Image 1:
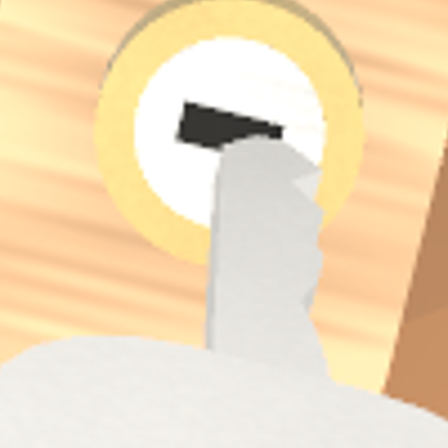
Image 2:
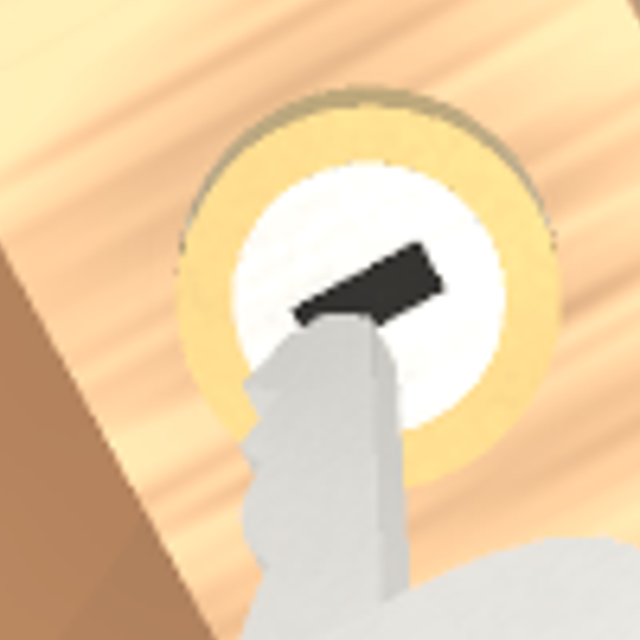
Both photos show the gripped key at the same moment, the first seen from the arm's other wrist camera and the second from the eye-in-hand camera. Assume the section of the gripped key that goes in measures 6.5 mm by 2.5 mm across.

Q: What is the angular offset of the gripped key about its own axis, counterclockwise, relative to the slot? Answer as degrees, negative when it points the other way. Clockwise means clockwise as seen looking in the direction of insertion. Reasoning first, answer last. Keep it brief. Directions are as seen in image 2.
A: Across its tip, its midline runs from (299, 359) to (337, 338)
Matched to the slot, that would run from (299, 359) to (337, 338)
So it's rolled about 0°
Answer: 0

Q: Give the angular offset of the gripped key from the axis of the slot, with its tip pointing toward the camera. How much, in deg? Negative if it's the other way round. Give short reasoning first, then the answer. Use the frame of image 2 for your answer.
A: If it were straight, the gripped key would be seen about 21° from end-on
It's seen about 21° from end-on
Its tail end leans 21 - 21 = 0°
Answer: 0

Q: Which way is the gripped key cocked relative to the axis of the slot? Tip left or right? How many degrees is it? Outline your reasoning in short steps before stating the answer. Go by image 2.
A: Tip at (318, 349)
20 mm back along its center line: (318, 548)
If it were straight, that would be at (318, 548)
The difference has a component of 0.0 px left
At about 25.63 px/mm, that's 0.0 / 25.63 = 0.0 mm
Its tail end leans asin(0.0 / 20) = 0° that way
Answer: 0 deg

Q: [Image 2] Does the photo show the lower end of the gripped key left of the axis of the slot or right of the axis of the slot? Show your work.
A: Tip at (318, 349), slot at (368, 299)
Gap along the axis ≈ 2.6 mm
Pushed straight in, it lands at (318, 327)
Its miss has a component of 50.3 px left
Scale that way ≈ 21.7 px/mm
Offset = 50.3 / 21.7 = 2.3 mm
Answer: Left

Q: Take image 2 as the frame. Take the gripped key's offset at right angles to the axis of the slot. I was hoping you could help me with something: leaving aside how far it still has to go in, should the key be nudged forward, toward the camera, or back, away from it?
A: forward

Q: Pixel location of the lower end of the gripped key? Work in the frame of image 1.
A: (268, 157)

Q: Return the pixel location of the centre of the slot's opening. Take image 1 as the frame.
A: (229, 132)

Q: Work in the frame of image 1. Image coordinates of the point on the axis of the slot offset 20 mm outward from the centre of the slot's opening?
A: (223, 266)

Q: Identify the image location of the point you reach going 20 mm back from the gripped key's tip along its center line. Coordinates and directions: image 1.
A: (268, 297)

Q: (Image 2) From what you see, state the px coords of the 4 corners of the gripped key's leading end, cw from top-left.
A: (286, 335), (324, 314), (351, 362), (313, 383)

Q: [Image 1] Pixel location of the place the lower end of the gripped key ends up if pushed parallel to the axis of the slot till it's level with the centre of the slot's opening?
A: (268, 142)
